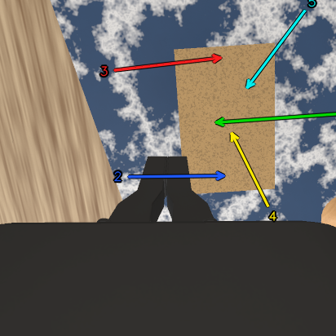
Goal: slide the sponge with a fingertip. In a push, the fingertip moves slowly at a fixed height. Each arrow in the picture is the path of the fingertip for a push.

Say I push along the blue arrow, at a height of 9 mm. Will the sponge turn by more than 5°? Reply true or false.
true
